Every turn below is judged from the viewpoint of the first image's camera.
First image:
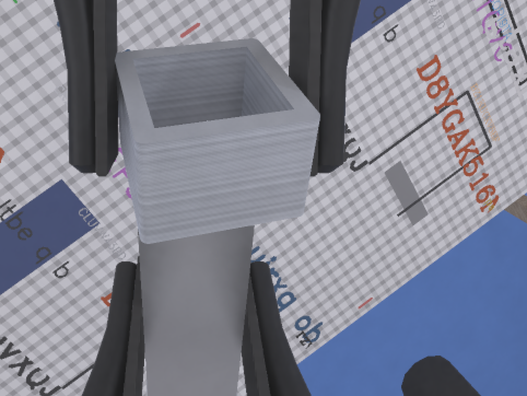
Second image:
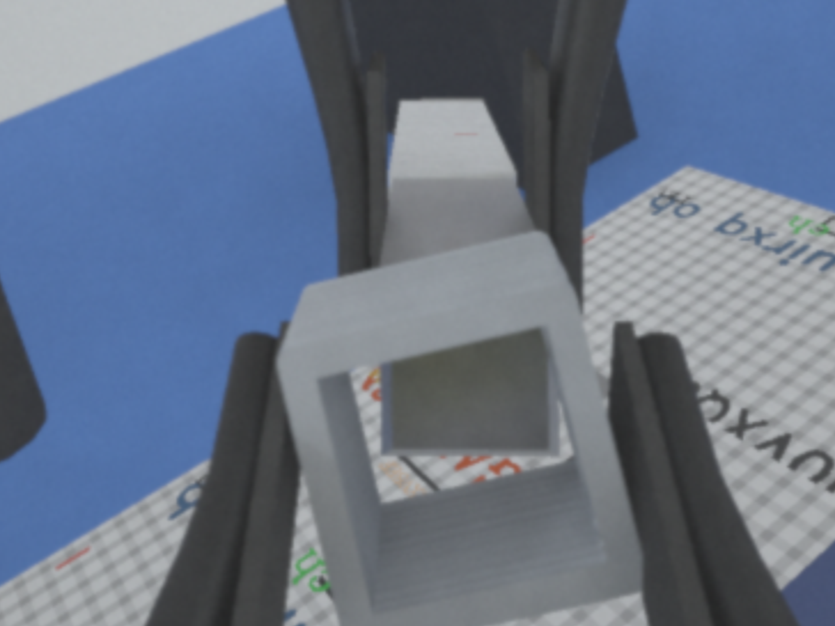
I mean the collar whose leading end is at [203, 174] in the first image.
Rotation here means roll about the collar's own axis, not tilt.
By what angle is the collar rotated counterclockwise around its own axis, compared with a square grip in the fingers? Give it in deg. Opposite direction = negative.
13

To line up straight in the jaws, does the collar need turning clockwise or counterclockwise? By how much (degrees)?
clockwise, 13°
